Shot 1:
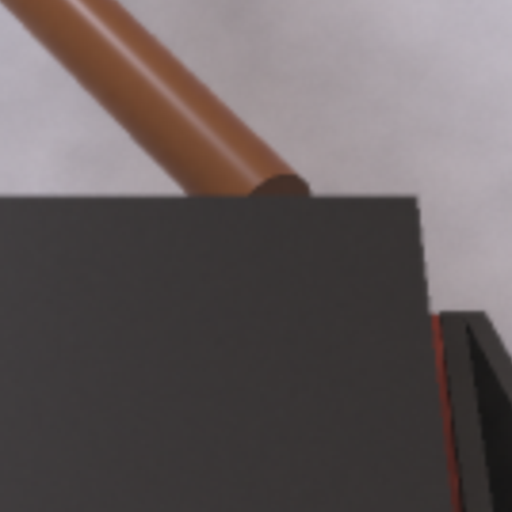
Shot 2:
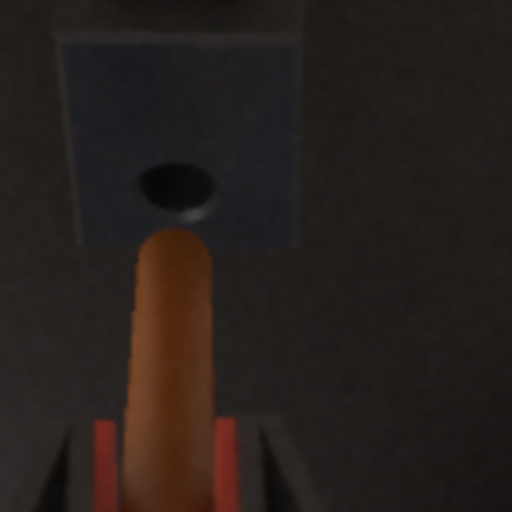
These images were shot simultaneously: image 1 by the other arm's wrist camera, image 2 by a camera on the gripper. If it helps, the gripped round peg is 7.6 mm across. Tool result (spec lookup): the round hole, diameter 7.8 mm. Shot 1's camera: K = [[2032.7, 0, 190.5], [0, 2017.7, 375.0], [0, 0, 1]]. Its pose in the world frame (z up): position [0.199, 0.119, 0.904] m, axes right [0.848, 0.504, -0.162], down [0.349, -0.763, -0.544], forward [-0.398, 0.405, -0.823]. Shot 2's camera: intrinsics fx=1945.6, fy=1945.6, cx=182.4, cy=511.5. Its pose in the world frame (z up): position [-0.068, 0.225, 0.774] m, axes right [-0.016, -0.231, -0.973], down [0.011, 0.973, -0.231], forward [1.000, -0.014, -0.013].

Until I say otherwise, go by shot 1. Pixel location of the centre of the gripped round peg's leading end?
(271, 213)
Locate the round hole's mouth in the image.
(274, 299)
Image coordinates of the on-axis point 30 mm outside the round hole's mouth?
(264, 49)
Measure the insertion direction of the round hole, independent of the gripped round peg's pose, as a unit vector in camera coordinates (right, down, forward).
[0.00, 0.74, -0.67]
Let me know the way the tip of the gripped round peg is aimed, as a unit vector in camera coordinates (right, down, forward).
[0.53, 0.60, -0.60]
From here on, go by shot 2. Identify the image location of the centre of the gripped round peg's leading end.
(174, 262)
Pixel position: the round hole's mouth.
(177, 193)
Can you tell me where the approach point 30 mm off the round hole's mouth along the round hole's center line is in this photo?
(163, 421)
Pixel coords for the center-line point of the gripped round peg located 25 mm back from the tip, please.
(172, 347)
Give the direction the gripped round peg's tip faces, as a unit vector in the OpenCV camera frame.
[0.00, -0.43, 0.90]
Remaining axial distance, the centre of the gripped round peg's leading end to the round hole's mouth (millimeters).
9.6 mm
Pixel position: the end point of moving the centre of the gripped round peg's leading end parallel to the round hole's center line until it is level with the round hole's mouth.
(178, 193)
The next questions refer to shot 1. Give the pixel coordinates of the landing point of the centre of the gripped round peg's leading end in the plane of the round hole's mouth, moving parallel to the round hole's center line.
(274, 300)
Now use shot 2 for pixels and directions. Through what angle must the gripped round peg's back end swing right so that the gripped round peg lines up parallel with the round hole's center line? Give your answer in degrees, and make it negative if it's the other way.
-1
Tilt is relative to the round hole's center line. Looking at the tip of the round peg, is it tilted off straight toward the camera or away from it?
Away
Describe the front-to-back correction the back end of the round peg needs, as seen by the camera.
Leaning away from the camera
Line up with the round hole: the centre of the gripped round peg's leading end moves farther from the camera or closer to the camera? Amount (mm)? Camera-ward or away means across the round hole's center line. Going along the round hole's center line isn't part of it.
0.0 mm
